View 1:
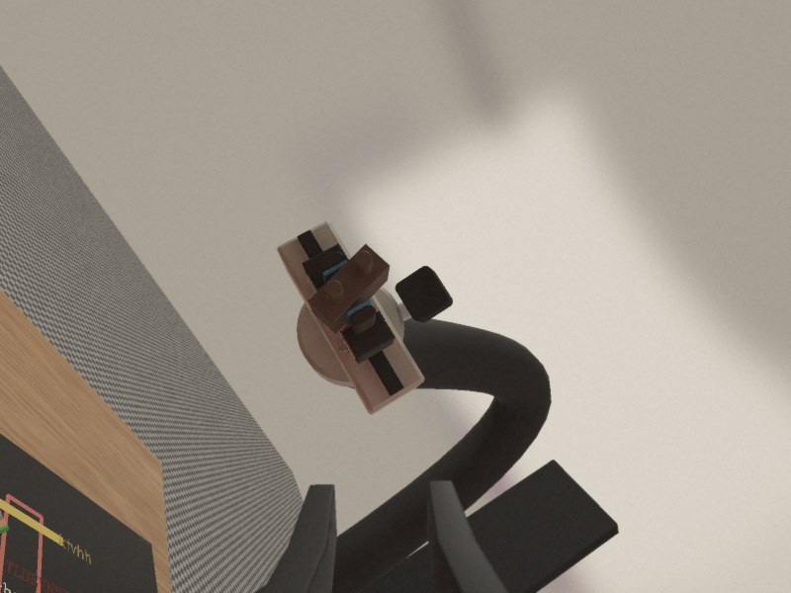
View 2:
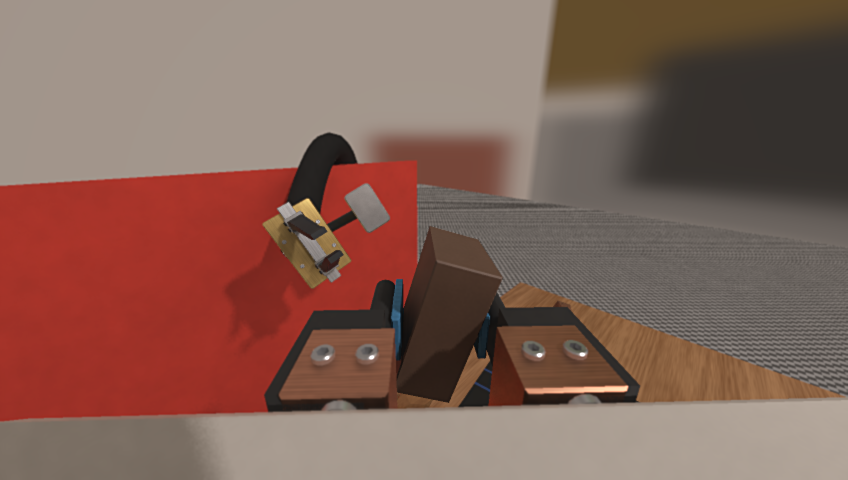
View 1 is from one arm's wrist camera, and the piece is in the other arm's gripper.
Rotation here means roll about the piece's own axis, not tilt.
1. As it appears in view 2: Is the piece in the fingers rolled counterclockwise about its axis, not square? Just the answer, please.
no
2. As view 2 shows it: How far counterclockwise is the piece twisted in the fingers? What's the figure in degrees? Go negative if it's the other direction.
-16
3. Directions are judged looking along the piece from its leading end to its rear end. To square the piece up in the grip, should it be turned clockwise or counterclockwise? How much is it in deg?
clockwise, 16°
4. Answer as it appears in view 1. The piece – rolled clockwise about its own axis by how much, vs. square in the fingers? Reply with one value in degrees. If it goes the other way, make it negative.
-16
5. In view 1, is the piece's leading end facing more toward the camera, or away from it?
toward
